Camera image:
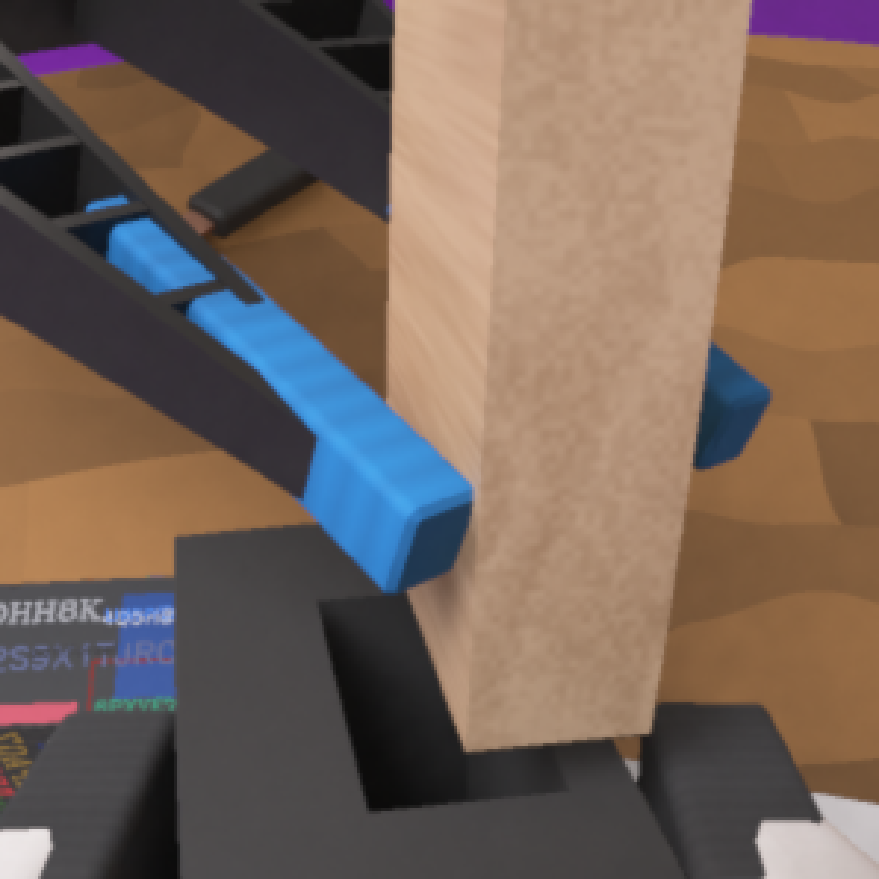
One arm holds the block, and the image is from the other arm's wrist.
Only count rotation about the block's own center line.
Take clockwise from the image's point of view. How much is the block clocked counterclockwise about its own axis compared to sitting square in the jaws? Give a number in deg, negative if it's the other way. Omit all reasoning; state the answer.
-31
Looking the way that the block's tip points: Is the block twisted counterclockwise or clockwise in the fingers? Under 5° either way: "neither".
Clockwise
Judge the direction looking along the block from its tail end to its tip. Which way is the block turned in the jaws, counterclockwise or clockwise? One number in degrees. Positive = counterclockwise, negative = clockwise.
-31
